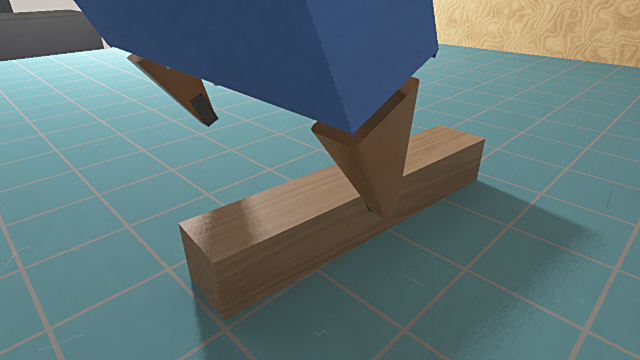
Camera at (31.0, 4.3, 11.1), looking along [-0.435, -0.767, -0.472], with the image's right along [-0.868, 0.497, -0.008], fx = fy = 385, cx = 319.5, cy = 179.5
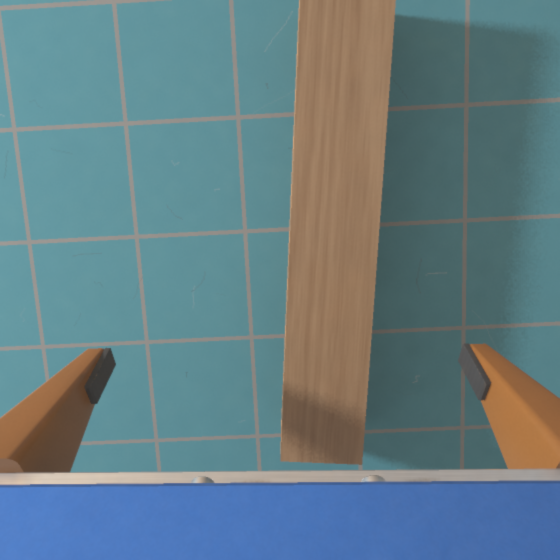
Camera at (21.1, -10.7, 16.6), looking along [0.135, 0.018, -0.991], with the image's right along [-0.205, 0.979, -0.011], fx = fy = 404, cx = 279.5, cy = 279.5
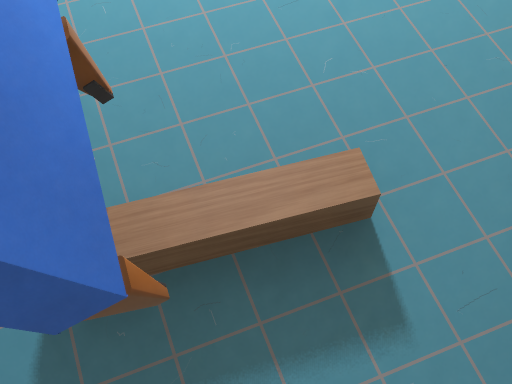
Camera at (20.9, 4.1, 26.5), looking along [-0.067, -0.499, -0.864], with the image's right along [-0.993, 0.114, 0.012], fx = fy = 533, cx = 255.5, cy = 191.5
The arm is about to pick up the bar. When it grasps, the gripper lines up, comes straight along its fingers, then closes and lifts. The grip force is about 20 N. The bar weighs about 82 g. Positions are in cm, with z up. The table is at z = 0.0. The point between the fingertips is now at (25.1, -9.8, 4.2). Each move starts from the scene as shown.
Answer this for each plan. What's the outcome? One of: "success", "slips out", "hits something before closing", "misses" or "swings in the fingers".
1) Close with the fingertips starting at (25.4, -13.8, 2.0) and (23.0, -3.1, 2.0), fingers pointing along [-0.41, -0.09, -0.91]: success
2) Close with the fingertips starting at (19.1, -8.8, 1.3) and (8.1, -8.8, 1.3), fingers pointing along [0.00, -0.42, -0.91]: hits something before closing
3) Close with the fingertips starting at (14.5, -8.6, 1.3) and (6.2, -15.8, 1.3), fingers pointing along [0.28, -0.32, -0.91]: hits something before closing
